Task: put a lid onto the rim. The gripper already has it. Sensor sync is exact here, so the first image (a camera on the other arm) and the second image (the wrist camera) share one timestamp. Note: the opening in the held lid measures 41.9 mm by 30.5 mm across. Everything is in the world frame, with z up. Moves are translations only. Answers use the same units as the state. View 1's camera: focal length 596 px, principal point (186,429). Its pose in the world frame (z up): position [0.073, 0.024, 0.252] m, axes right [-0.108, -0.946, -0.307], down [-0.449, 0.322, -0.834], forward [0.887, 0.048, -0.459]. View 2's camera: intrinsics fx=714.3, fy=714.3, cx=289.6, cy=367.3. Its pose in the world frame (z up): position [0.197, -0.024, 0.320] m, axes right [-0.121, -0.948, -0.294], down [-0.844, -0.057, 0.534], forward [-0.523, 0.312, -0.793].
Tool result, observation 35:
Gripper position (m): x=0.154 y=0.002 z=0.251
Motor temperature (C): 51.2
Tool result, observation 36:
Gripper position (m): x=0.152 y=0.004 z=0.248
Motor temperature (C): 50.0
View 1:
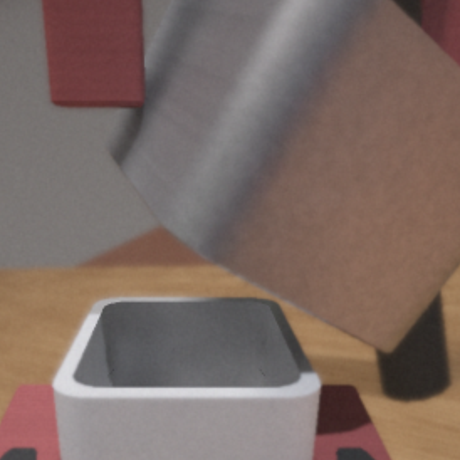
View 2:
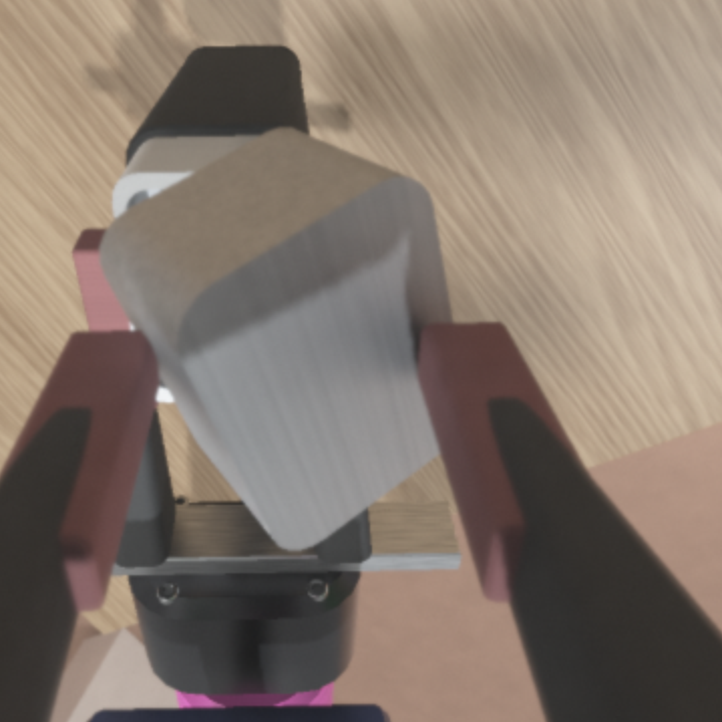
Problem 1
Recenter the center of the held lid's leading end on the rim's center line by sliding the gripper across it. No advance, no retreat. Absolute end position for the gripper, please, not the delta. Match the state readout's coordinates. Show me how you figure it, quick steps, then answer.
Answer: Now at x=0.152 y=0.004 z=0.248
Move by x=-0.003 y=0.006 z=0.002
x: 0.152 - 0.003 = 0.149
y: 0.004 + 0.006 = 0.010
z: 0.248 + 0.002 = 0.250
Answer: x=0.149 y=0.010 z=0.250
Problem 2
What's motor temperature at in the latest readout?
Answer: 50.0 C
